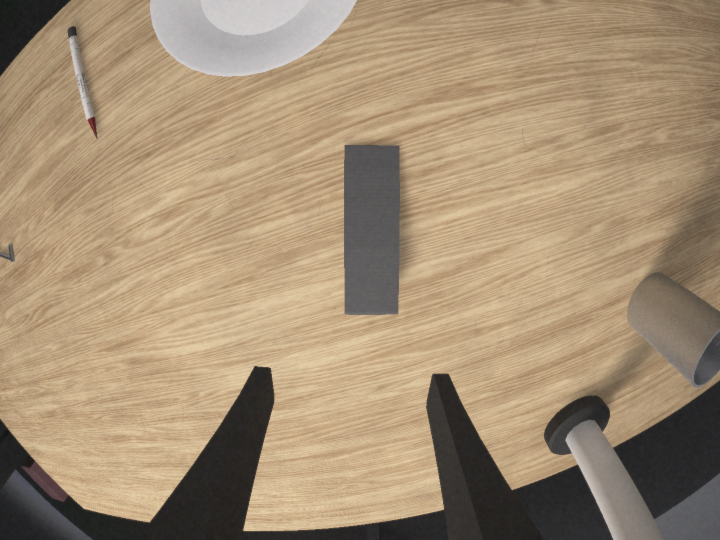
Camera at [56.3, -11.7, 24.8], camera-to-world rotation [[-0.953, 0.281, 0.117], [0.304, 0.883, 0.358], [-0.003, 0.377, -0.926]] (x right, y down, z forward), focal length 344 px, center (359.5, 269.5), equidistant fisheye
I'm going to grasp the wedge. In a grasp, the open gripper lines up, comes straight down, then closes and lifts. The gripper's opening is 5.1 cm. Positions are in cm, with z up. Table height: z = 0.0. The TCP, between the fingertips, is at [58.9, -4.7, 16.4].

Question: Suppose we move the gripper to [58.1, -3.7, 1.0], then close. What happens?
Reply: It's held firmly, and lifts cleanly.
